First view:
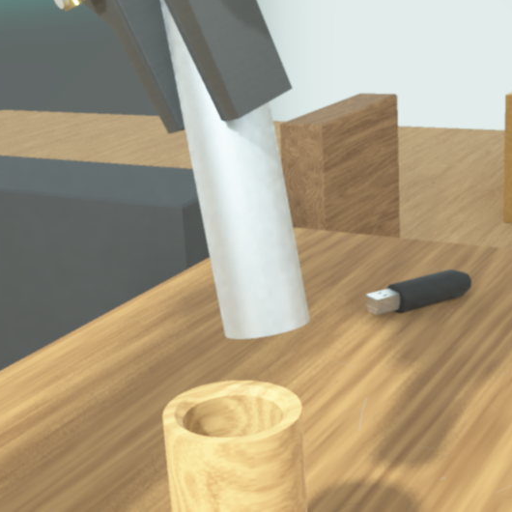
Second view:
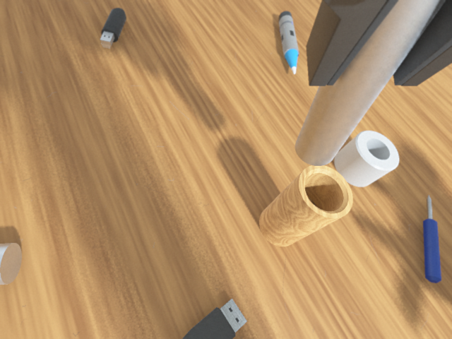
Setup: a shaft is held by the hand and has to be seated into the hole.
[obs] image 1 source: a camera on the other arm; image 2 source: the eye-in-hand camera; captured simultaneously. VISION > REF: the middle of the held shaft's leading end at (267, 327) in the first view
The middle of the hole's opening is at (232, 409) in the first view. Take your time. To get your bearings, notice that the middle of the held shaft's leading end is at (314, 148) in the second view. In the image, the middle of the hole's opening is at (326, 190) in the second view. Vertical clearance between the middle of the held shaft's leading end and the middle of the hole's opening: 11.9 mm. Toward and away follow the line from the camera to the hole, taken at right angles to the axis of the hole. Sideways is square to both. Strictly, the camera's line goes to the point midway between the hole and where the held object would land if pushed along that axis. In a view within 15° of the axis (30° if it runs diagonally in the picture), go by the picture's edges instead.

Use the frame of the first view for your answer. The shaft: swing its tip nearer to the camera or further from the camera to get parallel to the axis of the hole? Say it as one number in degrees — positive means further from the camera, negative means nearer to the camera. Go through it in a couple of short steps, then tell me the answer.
If it were straight, the shaft would be seen about 68° from end-on
It's seen about 79° from end-on
Its rear end leans 79 - 68 = 11° further from the camera, so its tip points nearer to the camera
=> +11

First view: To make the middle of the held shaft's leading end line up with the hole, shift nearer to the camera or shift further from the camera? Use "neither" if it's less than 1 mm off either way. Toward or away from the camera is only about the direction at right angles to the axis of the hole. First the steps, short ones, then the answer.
The first view: tip at (267, 327), hole at (232, 409)
The second view: tip at (314, 148), hole at (326, 190)
Let g be the gap along the axis, d the offset away from the first view's camera, and s the offset to the right in the first view
s ≈ 8.9 mm
In the first view it looks 17.8 mm out along the axis: 0.9 g + 0.44 d - 0.01 s = 17.8
In the second view it looks -18.7 mm across the axis (down is positive): -0.91 d - 0.41 s = -18.7
Solving: g = 11.8 mm, d = 16.5 mm
=> Nearer

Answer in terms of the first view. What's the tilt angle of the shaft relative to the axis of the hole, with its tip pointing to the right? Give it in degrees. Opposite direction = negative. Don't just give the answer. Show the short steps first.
Tip at (267, 327)
30 mm back along its center line: (242, 197)
If it were straight, that would be at (259, 199)
The difference has a component of 16.4 px to the left
At about 4.54 px/mm, that's 16.4 / 4.54 = 3.6 mm
Its rear end leans asin(3.6 / 30) = 7° that way, so its tip points to the right
=> +7
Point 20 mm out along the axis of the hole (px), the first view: (225, 322)
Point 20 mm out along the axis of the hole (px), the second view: (350, 171)
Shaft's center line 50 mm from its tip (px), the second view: (362, 63)
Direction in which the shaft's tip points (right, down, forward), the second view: [0.00, 0.48, 0.88]
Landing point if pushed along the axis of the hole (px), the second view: (303, 161)
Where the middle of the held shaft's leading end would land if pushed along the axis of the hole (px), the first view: (270, 375)

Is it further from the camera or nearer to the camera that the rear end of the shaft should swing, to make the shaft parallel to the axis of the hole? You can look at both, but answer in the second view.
Further
